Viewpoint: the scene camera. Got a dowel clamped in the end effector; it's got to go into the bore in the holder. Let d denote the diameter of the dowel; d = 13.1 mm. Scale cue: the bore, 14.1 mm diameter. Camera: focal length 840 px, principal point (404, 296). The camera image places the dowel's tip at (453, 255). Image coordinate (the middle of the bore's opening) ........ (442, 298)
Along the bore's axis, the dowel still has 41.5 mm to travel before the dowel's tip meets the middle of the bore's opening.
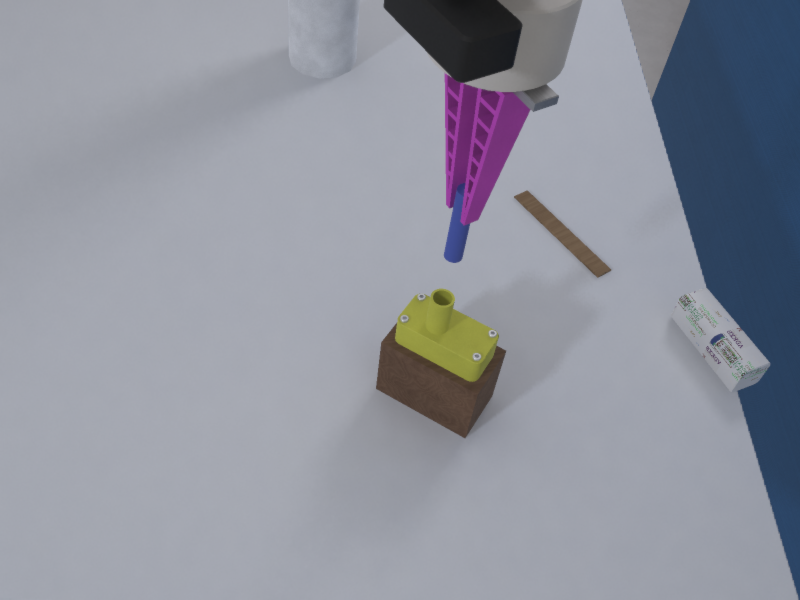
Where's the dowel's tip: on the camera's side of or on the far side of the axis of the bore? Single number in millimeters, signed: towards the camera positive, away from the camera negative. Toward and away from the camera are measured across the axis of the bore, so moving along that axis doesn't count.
-4

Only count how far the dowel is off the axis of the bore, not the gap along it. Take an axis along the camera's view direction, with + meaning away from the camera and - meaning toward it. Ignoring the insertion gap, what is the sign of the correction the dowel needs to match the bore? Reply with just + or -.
-

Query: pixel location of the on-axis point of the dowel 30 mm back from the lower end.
(459, 224)

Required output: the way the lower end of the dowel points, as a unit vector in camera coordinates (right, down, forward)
[-0.10, 0.65, 0.75]

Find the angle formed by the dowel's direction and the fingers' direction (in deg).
1.2°

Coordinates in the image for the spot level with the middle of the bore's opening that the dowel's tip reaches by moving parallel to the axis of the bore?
(445, 294)

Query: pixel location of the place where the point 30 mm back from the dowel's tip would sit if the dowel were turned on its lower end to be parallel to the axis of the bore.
(459, 225)
